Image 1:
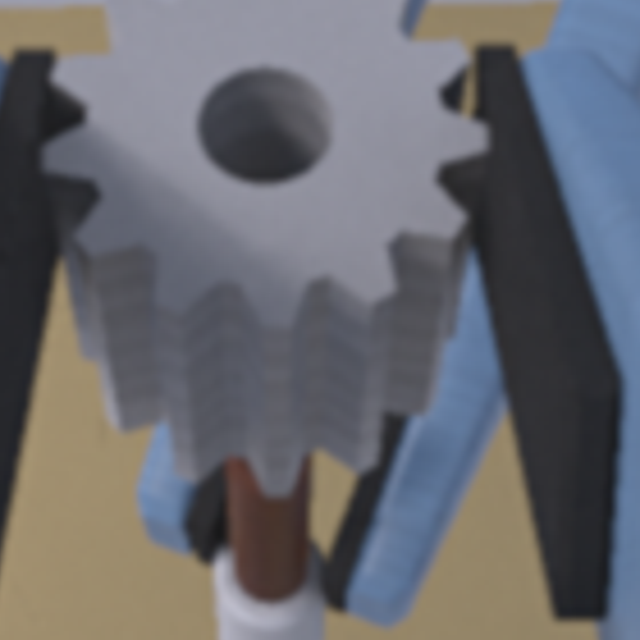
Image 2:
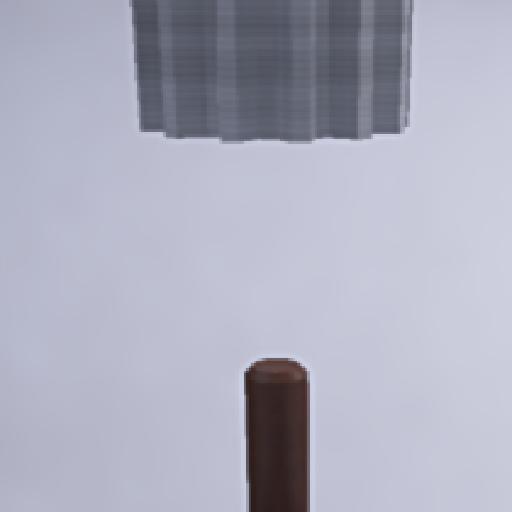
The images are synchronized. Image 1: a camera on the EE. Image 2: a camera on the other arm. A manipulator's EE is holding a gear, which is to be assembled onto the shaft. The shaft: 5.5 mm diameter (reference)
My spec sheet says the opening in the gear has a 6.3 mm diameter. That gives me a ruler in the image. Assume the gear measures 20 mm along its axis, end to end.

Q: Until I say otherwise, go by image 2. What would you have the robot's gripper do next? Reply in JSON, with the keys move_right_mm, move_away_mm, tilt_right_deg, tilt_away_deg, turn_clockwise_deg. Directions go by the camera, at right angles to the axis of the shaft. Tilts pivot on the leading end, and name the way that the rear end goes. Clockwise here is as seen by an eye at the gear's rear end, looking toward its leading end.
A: {"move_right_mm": -0.1, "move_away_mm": 0.1, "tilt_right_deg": 0, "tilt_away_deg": 0, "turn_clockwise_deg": 0}
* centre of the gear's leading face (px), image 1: [267, 318]
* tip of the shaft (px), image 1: [269, 450]
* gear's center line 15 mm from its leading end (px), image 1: [266, 183]
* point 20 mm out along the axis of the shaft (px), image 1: [268, 310]
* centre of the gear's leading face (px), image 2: [274, 126]
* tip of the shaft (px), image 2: [276, 365]
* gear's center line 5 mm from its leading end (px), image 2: [273, 54]
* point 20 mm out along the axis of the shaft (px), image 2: [272, 107]
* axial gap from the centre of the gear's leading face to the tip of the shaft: 18.7 mm
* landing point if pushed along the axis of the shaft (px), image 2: [277, 365]
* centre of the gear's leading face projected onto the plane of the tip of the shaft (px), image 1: [269, 447]
